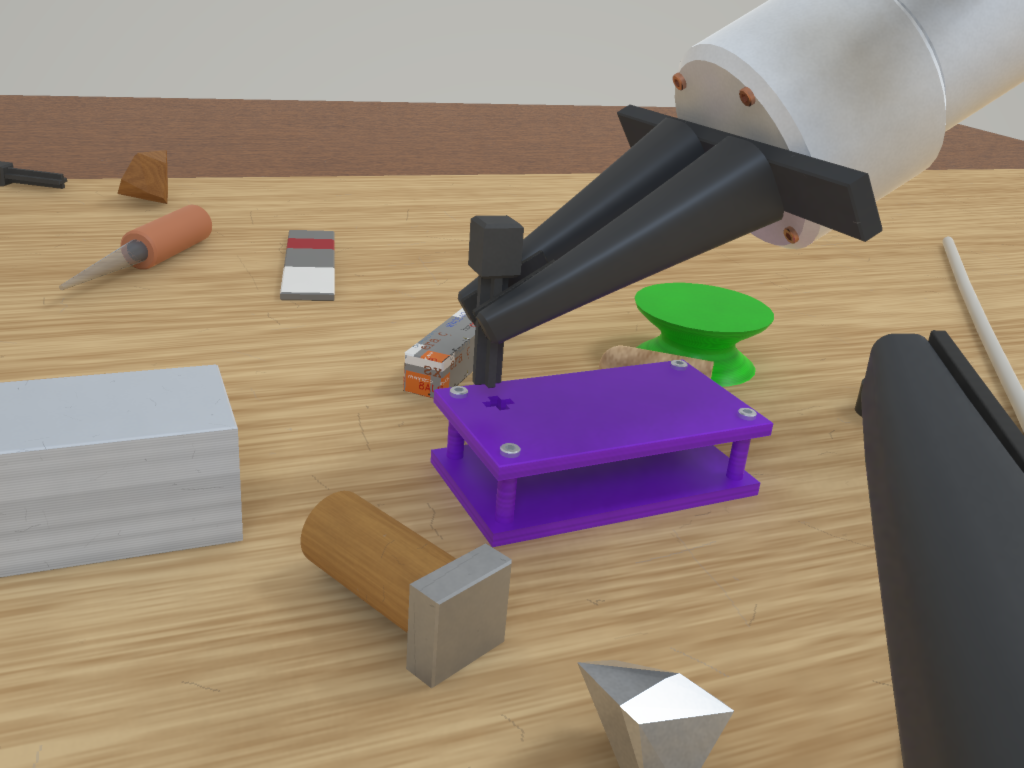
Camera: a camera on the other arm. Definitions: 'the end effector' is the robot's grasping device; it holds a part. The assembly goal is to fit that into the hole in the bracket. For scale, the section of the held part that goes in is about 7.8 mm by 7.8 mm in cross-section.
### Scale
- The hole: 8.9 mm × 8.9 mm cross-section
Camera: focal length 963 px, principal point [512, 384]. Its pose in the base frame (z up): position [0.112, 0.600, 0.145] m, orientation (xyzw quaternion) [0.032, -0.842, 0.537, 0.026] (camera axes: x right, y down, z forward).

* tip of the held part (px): [486, 383]
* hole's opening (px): [498, 402]
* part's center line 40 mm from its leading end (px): [495, 243]
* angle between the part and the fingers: 60°
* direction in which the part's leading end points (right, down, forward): [-0.07, 0.92, 0.38]
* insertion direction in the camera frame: [-0.08, 0.90, 0.42]
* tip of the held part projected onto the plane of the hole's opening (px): [484, 406]
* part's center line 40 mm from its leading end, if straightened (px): [497, 245]
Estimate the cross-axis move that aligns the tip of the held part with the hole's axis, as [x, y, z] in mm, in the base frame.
[-3.8, -2.9, 0.0]
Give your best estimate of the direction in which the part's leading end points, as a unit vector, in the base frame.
[-0.01, 0.04, -1.00]
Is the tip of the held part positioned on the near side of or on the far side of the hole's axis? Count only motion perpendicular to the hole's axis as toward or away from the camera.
near side
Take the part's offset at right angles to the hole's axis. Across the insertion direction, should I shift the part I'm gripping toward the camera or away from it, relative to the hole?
I should shift it away from the camera.
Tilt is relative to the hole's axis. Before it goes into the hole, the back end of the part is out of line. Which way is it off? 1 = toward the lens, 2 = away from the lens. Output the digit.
2
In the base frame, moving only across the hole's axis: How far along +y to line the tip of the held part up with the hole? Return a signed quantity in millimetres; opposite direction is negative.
-3
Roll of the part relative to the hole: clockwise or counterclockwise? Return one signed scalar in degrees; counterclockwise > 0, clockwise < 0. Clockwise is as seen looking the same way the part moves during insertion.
-4
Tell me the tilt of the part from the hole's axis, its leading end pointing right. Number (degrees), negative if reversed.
1
